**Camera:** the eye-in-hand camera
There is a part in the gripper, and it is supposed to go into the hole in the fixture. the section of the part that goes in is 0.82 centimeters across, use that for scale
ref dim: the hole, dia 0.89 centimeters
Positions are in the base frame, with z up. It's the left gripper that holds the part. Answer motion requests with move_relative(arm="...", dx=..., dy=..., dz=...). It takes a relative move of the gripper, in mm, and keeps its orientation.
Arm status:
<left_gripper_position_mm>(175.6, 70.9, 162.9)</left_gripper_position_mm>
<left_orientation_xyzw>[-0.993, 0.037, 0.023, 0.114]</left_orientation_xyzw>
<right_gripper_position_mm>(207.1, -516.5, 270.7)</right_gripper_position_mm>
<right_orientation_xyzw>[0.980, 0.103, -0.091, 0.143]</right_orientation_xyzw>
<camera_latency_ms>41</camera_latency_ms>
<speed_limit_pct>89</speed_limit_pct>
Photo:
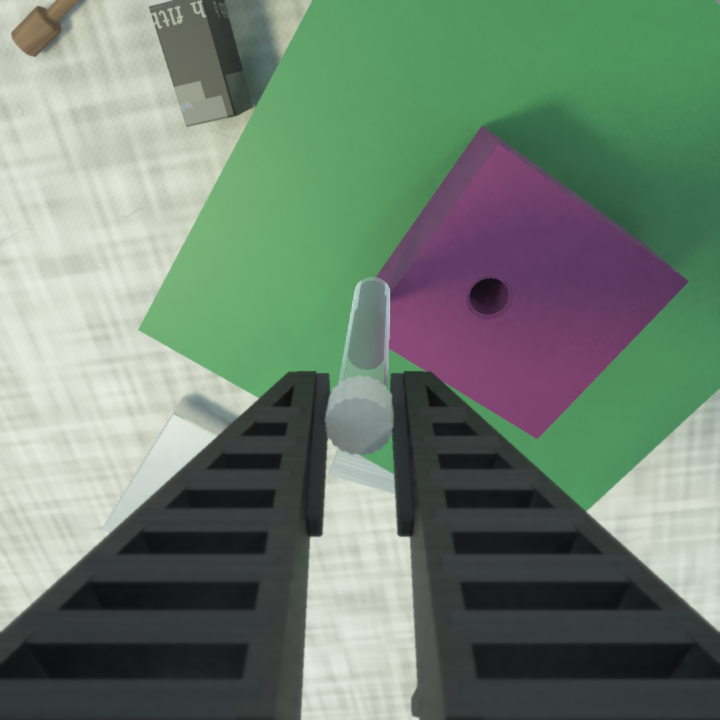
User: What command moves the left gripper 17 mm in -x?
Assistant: move_relative(arm="left", dx=-17.0, dy=0.0, dz=0.0)
